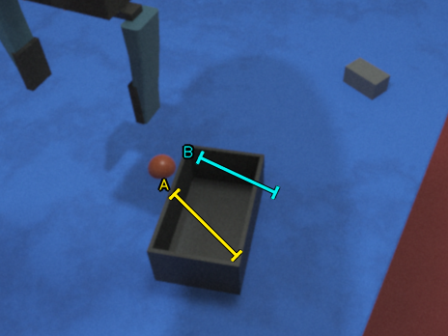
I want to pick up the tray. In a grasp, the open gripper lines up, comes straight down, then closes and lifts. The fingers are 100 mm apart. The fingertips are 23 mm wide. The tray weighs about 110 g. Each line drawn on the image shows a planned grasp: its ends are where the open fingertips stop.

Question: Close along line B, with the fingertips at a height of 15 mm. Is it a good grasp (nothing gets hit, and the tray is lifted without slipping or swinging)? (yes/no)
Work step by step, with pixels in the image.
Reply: Open fingertips: (200, 157) and (275, 192)
Way in: clear.
The fingers overlap it by 39 mm from their tips.
They meet a corner or a slope.
That's too steep for friction to hold.
Answer: no
